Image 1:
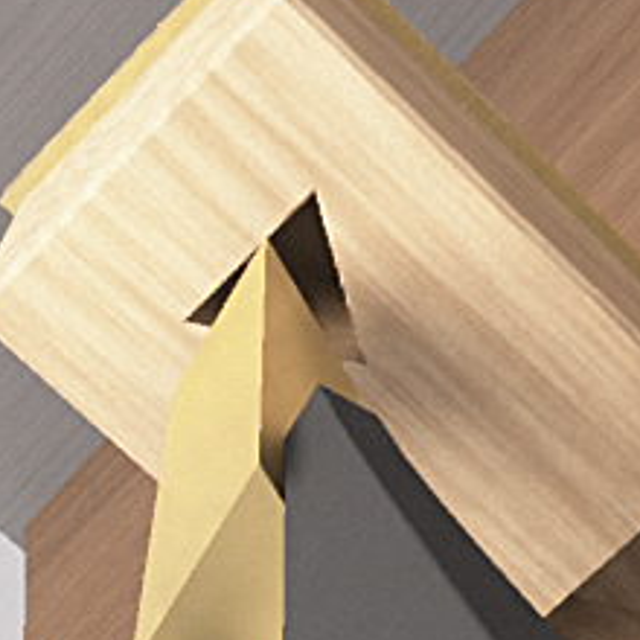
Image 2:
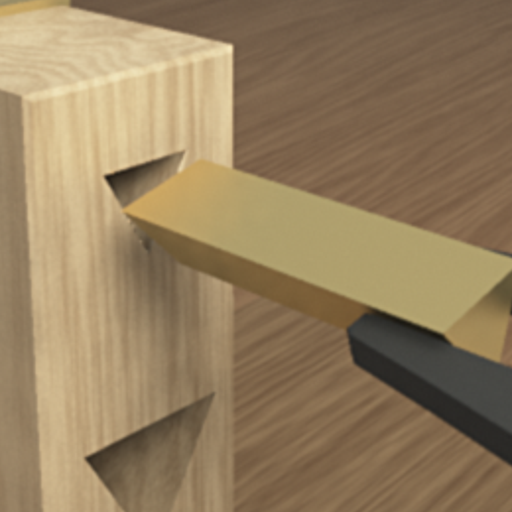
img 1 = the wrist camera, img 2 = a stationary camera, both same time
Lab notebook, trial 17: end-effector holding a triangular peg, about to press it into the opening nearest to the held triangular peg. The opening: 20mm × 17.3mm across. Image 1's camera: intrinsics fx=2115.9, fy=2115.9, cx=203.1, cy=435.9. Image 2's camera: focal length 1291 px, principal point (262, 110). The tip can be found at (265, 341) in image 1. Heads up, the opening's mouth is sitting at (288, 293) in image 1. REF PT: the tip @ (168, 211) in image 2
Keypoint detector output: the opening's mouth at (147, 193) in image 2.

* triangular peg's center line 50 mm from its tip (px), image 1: (261, 521)
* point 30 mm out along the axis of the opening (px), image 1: (289, 380)
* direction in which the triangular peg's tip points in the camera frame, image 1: [0.04, -0.34, 0.94]
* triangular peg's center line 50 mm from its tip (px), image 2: (394, 294)
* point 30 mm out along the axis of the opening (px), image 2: (267, 236)
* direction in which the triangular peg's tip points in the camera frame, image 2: [-0.73, -0.20, 0.66]
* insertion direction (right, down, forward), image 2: [-0.73, -0.20, 0.66]
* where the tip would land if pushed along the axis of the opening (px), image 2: (133, 198)
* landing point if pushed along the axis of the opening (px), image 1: (266, 316)

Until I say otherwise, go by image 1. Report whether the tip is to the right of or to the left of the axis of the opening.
left

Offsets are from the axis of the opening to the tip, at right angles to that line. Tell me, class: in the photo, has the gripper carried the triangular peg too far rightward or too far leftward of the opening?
It has carried it too far leftward.

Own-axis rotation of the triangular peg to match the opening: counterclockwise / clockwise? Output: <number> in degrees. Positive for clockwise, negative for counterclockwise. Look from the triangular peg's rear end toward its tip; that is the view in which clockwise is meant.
+14

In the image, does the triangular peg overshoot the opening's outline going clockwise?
No.

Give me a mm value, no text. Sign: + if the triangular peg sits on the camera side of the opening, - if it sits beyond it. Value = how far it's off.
-2.5

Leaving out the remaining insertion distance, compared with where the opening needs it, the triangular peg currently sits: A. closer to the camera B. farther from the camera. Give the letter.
B
